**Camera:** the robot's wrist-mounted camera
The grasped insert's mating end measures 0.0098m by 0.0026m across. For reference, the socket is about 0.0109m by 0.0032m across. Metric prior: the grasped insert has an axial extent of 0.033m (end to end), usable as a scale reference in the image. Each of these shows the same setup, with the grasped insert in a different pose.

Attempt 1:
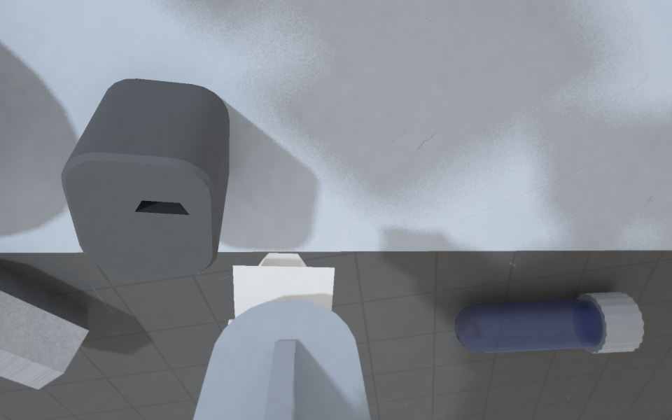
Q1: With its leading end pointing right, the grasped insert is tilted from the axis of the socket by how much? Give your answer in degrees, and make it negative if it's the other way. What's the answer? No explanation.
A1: -0.7
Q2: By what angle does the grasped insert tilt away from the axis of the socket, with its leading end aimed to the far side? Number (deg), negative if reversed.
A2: -3.4
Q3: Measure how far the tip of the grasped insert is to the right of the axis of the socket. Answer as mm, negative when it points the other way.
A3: +24.9
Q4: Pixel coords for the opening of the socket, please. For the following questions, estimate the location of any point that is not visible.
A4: (161, 207)

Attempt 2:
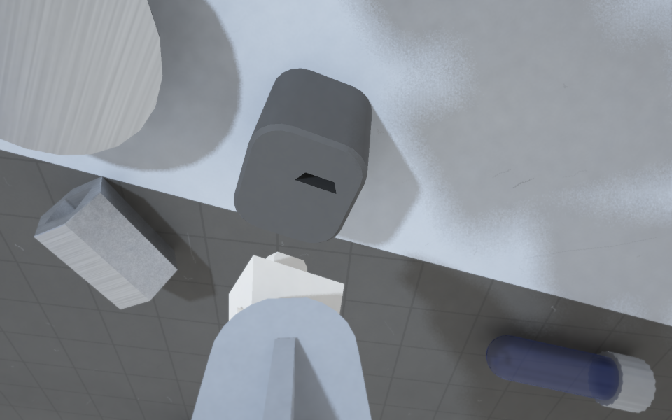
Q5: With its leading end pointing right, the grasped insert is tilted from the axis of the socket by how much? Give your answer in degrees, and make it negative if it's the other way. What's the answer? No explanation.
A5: -6.5
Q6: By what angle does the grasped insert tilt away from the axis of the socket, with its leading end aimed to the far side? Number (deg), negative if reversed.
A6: -1.7
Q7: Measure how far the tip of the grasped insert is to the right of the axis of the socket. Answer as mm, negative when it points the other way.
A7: -2.7
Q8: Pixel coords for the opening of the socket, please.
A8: (317, 182)

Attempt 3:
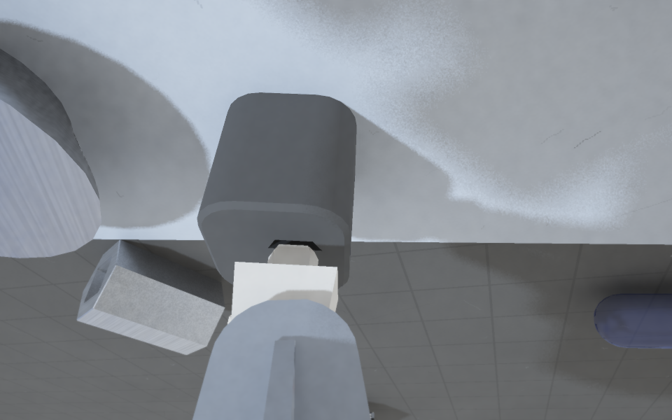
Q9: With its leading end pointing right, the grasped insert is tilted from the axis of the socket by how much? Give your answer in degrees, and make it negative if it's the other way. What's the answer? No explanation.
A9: 0.0
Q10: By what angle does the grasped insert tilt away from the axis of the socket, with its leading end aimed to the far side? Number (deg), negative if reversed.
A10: +0.3
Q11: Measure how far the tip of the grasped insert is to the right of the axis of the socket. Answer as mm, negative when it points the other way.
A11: 0.0
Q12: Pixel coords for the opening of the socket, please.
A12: (294, 245)
